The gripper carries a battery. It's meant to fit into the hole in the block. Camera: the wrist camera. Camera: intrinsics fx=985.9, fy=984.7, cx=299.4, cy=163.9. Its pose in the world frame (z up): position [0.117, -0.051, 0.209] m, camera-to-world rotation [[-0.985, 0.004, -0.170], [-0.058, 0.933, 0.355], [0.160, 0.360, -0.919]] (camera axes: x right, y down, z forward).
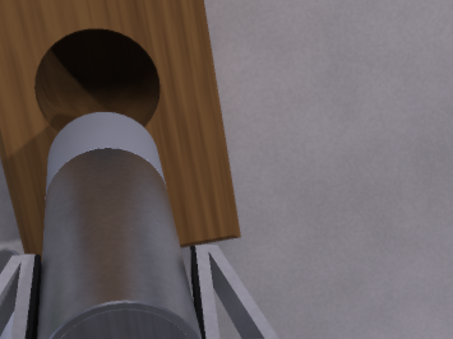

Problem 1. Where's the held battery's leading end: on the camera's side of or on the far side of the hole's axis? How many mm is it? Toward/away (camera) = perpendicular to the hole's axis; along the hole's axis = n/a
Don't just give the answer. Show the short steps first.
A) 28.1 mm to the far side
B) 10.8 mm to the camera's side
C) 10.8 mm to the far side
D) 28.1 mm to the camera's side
Leading end at [104, 163], hole at [98, 88]
Gap along the axis ≈ 6.8 mm
Pushed straight in, it lands at [104, 149]
Its miss has a component of 59.6 px away from the camera
Scale that way ≈ 5.52 px/mm
Offset = 59.6 / 5.52 = 10.8 mm
So: C
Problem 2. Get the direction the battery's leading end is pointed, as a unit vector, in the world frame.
[0.05, 0.00, -1.00]
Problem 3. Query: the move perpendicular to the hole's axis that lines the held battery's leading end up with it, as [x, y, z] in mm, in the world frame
[1.0, -10.9, 0.0]
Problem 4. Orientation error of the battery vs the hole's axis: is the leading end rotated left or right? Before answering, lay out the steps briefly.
Leading end at [104, 163]
50 mm back along its center line: [116, 309]
If it were straight, that would be at [94, 311]
The difference has a component of 21.9 px right
At about 8.41 px/mm, that's 21.9 / 8.41 = 2.6 mm
Its rear end leans asin(2.6 / 50) = 3° that way, so its leading end points left
So: left
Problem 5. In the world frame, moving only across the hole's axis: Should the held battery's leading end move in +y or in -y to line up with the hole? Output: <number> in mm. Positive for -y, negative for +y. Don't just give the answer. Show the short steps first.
Move right ≈ -1.9 mm, along [-1.00, 0.09, 0.00]
Move away from the camera ≈ -10.8 mm, along [0.09, 1.00, 0.00]
y: -1.9 × 0.09 + -10.8 × 1.0 = -11.0 mm
So: +11.0
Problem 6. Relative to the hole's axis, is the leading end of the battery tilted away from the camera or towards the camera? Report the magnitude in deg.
0°
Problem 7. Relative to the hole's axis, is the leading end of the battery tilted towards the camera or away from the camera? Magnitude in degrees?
0°
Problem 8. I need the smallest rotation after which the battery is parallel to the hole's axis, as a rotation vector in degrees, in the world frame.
[0, 3, 0]
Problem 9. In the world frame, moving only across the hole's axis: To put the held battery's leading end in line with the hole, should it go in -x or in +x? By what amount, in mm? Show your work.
Move right ≈ -1.9 mm, along [-1.00, 0.09, 0.00]
Move away from the camera ≈ -10.8 mm, along [0.09, 1.00, 0.00]
x: -1.9 × -1.0 + -10.8 × 0.09 = 0.9 mm
So: +x, 0.9 mm
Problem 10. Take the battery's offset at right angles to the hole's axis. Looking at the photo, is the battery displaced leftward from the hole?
No
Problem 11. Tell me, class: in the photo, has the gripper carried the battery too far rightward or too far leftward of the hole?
It has carried it too far rightward.
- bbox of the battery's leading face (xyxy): [47, 111, 158, 213]
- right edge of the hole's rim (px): [159, 94]
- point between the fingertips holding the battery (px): [117, 264]
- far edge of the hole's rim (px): [93, 146]
